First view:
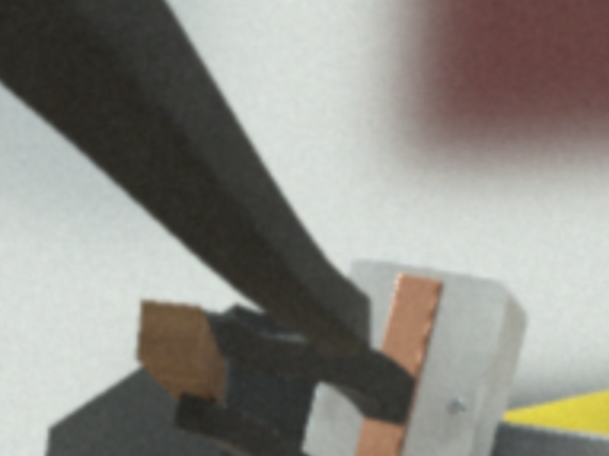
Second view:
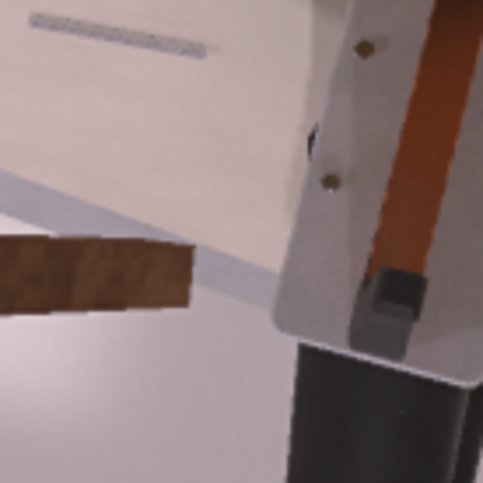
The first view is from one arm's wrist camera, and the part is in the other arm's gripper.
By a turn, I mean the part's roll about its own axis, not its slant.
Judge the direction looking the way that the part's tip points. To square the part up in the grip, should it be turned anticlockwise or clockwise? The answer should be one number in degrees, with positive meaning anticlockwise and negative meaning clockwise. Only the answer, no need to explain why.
8
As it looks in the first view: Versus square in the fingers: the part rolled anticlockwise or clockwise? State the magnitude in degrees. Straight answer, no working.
Anticlockwise, 8°
